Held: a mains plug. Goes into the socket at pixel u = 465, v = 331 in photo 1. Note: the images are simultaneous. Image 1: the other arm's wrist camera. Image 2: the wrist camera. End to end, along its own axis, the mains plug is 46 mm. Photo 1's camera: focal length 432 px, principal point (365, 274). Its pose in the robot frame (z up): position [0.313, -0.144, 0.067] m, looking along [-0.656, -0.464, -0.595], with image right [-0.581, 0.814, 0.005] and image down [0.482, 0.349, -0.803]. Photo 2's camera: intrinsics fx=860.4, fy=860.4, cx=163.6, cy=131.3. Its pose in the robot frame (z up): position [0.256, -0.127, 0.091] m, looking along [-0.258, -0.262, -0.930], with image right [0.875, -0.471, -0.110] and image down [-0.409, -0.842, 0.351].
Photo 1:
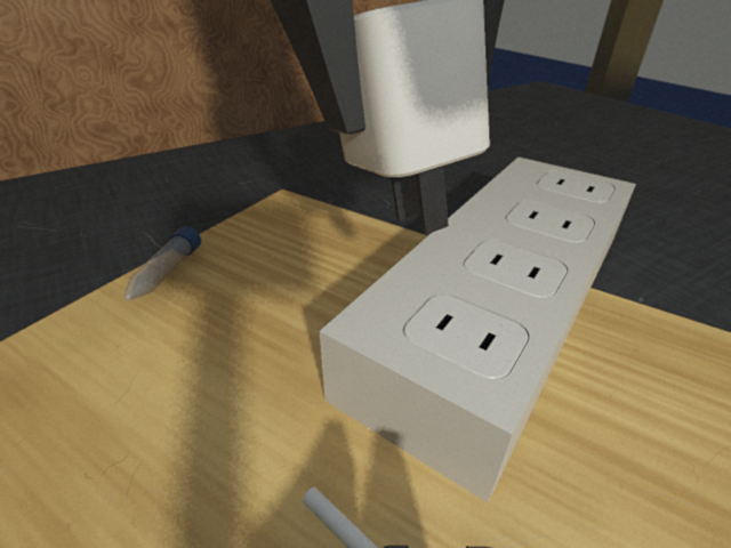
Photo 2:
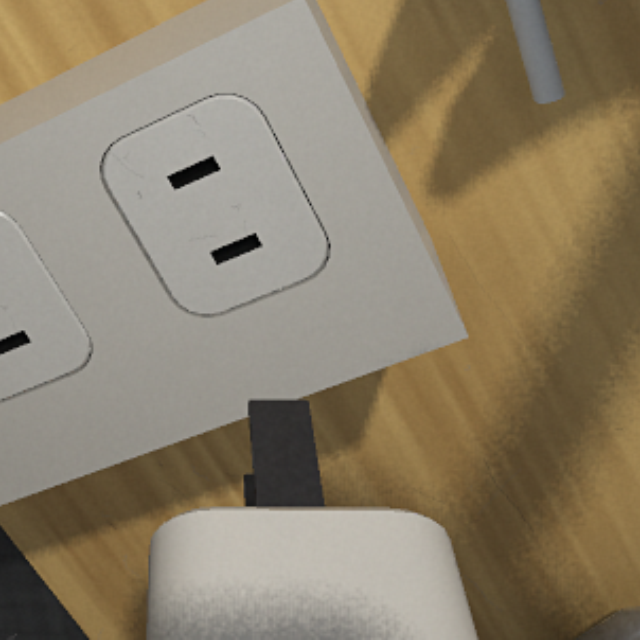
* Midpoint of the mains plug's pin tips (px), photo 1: (421, 223)
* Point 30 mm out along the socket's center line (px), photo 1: (484, 237)
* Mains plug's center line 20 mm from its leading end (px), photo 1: (411, 142)
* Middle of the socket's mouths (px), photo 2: (215, 211)
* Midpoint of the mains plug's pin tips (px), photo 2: (274, 440)
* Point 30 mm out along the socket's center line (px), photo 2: (199, 337)
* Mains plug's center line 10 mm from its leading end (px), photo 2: (283, 524)
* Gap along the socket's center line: 28.8 mm
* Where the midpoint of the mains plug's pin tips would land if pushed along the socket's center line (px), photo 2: (272, 300)
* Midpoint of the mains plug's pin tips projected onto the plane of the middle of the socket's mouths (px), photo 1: (413, 310)

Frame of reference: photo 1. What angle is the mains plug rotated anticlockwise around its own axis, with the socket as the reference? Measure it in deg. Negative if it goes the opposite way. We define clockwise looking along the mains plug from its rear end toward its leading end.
-28

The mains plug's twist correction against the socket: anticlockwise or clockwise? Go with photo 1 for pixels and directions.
The twist correction is anticlockwise.

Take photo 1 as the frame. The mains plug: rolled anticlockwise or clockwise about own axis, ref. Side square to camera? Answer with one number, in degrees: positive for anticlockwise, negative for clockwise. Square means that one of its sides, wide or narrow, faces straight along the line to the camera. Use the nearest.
29

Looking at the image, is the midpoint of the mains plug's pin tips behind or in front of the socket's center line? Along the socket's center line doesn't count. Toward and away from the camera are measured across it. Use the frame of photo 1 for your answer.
Behind

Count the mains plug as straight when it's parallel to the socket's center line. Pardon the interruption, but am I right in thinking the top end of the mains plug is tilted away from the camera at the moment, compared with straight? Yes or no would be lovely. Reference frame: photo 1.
Yes
